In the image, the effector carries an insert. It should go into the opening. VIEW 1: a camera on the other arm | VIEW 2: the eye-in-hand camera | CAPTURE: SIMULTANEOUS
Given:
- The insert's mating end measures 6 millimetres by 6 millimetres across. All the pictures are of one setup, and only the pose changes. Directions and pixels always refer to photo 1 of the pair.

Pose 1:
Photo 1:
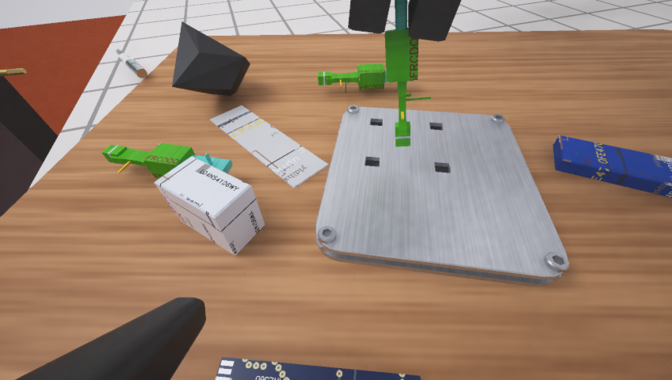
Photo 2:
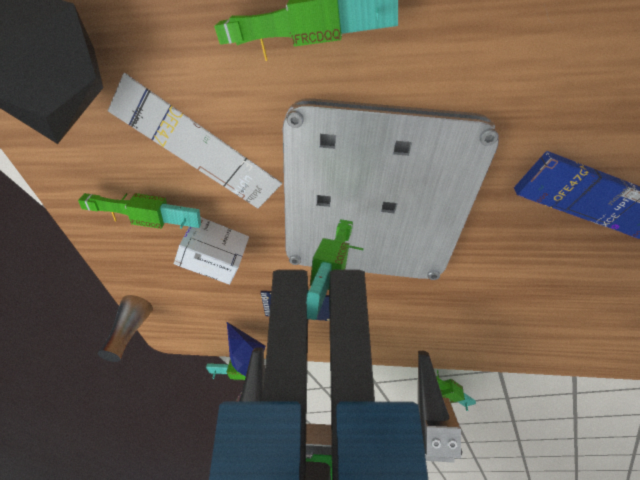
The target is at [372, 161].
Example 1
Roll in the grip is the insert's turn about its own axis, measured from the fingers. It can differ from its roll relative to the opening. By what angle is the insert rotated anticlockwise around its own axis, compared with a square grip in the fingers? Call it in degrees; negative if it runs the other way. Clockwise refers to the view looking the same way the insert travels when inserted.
-6
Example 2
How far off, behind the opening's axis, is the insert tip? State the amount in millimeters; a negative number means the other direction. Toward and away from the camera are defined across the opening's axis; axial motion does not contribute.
-1.8
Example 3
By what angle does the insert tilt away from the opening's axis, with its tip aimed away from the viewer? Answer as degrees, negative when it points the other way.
-15
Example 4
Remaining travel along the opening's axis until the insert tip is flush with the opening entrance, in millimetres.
13.2 mm

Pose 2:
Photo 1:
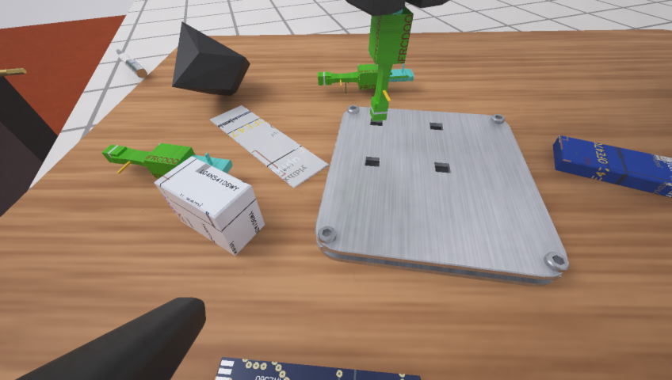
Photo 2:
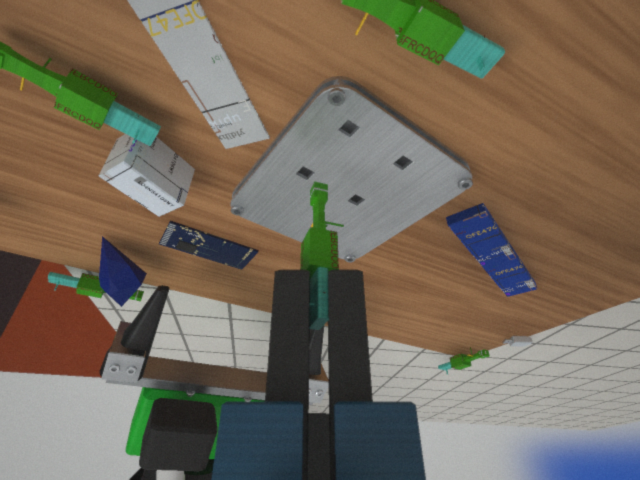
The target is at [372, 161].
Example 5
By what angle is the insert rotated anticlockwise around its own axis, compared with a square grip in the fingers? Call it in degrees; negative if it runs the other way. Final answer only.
-18
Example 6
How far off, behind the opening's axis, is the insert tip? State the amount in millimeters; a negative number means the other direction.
11.1
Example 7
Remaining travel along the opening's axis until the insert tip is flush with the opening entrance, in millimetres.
16.5 mm
